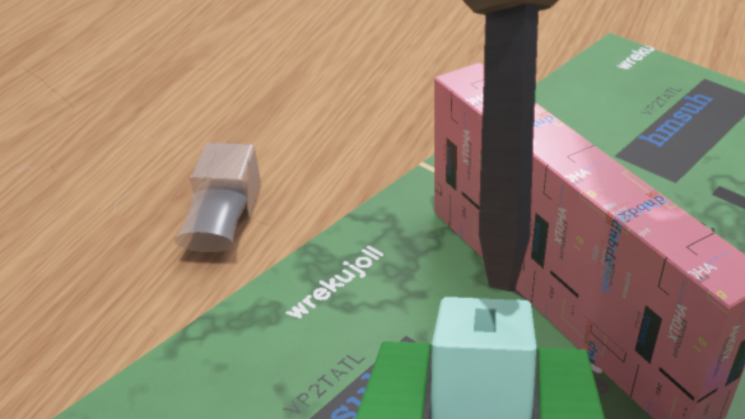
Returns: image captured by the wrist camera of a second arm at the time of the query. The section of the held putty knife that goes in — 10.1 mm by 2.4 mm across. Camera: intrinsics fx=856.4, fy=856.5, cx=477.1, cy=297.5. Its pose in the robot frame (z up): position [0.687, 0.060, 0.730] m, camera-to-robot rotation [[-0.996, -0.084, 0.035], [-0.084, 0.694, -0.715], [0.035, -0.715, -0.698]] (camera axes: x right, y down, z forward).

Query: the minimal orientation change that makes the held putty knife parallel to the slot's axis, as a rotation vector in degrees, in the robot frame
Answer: [-9, -1, 0]
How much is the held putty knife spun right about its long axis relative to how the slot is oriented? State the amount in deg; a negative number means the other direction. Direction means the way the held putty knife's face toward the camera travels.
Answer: 34
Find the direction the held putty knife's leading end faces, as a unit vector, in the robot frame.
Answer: [-0.05, 0.59, -0.81]
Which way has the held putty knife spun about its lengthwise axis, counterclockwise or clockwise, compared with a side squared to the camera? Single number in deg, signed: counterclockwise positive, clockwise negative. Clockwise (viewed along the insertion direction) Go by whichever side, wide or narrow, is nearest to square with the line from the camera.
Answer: 35
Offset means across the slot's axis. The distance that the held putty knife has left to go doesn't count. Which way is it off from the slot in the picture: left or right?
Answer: Right
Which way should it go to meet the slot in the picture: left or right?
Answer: Left
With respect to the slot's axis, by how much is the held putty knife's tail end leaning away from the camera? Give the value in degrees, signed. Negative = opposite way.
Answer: 9
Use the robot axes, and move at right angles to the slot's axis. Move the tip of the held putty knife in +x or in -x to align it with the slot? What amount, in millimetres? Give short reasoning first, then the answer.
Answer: Move right ≈ -2.3 mm, along [-1.00, -0.04, 0.02]
Move away from the camera ≈ -1.8 mm, along [0.03, -0.89, -0.46]
x: -2.3 × -1.0 + -1.8 × 0.03 = 2.2 mm
So: +x, 2.2 mm
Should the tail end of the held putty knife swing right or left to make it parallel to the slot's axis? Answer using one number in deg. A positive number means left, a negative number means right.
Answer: -1
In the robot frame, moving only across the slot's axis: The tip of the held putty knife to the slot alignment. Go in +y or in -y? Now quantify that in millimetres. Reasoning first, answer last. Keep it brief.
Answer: Move right ≈ -2.3 mm, along [-1.00, -0.04, 0.02]
Move away from the camera ≈ -1.8 mm, along [0.03, -0.89, -0.46]
y: -2.3 × -0.04 + -1.8 × -0.89 = 1.7 mm
So: +y, 1.7 mm
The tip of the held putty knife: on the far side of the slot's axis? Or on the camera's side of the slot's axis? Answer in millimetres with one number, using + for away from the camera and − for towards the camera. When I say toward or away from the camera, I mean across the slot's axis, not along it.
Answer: 1.8
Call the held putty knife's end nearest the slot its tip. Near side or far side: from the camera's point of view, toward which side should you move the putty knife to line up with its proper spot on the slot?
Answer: Near side
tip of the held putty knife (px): [501, 289]
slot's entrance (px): [485, 319]
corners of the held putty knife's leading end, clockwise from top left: [488, 287], [495, 287], [514, 291], [508, 291]
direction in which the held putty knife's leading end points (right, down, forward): [-0.03, 0.99, 0.14]
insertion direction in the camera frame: [-0.04, 0.95, 0.29]
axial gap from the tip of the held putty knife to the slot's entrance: 4.4 mm
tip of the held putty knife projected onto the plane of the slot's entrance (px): [500, 316]
